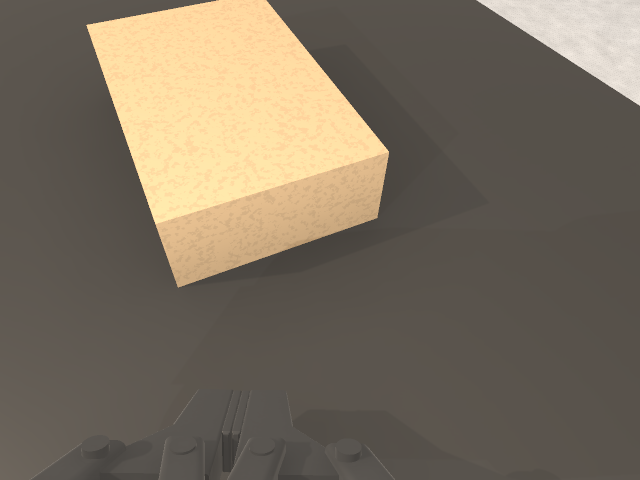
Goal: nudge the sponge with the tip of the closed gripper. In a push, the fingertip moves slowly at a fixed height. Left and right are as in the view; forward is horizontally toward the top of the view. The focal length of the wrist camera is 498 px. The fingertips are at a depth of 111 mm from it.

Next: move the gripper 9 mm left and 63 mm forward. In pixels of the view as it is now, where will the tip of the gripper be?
(232, 201)

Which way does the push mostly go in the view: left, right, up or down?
up

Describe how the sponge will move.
It slides along with almost no turn.

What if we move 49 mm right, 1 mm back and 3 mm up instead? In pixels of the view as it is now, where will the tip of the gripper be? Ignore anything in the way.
(462, 411)

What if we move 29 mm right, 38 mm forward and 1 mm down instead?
(363, 273)

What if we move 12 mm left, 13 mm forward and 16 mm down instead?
(207, 378)

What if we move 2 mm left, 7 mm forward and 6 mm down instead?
(238, 387)
